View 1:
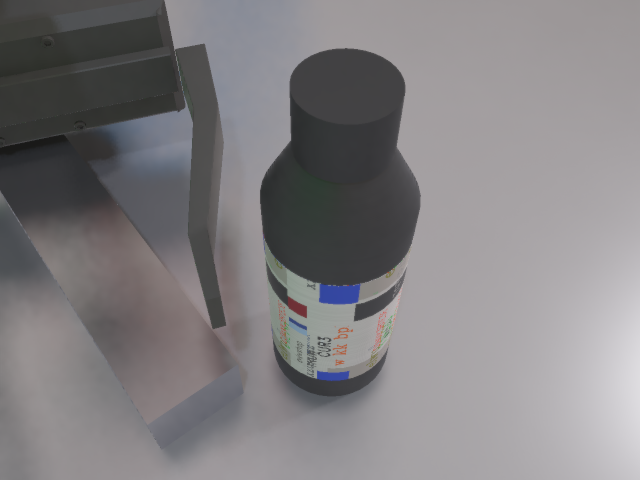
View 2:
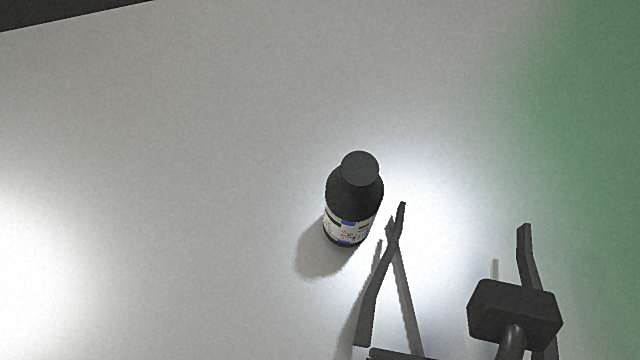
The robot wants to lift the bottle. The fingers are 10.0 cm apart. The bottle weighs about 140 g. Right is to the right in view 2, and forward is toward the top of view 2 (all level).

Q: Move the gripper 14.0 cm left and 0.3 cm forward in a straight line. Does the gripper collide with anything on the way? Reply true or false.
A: true
